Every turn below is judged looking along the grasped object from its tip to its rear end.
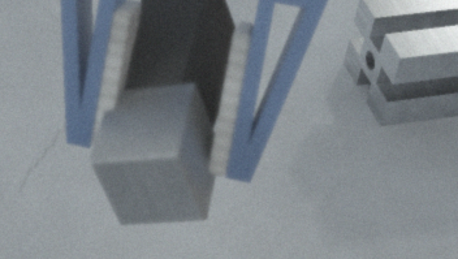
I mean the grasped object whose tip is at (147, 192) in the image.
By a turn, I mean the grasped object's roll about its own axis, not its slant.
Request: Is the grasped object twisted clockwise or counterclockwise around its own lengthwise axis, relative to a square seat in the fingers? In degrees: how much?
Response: 24° counterclockwise
